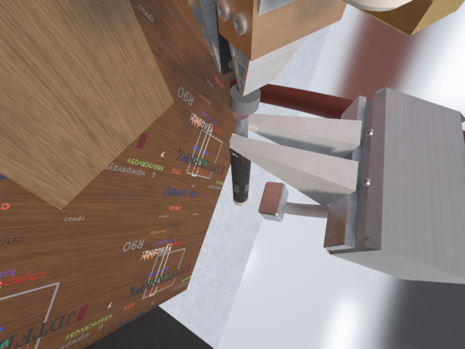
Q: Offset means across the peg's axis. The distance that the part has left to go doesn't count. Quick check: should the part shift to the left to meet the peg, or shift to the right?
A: It should shift to the left.
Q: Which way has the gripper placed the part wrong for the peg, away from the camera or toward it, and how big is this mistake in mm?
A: Toward the camera, 1.4 mm.
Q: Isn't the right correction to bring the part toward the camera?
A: No
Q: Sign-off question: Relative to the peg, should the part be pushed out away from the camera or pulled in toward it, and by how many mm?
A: Out away from the camera, 1.4 mm
